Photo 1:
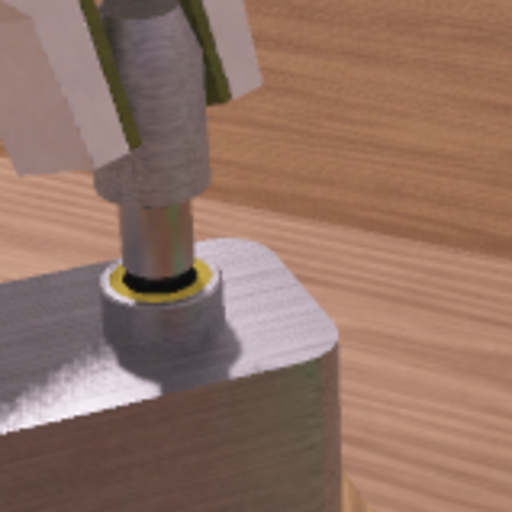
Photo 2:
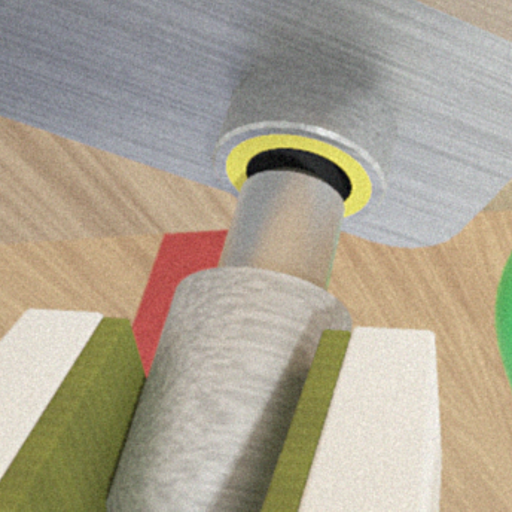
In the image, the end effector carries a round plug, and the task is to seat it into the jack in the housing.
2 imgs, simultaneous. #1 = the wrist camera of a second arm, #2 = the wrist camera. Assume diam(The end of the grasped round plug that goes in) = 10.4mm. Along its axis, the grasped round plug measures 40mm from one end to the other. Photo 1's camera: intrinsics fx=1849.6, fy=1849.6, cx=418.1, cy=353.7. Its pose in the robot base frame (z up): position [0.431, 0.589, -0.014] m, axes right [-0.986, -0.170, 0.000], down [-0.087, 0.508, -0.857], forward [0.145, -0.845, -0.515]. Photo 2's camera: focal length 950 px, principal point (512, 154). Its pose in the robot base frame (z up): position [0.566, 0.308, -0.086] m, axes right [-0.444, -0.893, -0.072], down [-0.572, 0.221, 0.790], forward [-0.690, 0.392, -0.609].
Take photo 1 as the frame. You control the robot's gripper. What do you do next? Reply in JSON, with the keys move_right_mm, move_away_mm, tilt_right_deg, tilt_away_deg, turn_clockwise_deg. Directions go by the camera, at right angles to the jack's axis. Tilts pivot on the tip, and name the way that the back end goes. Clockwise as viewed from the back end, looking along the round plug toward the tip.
{"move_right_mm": 0.0, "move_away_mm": 0.1, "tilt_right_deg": 0, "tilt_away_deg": 0, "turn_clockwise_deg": 0}
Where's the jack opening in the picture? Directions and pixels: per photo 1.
(160, 277)
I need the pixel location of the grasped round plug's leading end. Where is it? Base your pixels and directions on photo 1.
(159, 270)
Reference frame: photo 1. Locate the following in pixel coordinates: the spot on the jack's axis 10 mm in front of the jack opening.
(155, 214)
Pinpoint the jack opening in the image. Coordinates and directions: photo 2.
(299, 179)
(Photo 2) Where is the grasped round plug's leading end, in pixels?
(296, 189)
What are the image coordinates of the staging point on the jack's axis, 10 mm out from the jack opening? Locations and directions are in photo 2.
(277, 264)
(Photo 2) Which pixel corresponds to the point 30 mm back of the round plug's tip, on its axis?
(219, 486)
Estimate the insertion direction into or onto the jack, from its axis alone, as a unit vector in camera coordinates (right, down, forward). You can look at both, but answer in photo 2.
[0.07, -0.79, 0.61]
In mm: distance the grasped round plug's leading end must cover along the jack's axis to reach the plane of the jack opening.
1.1 mm
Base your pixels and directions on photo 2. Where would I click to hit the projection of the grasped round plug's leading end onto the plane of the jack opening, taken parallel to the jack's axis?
(298, 180)
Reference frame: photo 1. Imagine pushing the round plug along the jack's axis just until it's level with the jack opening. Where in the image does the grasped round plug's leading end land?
(160, 277)
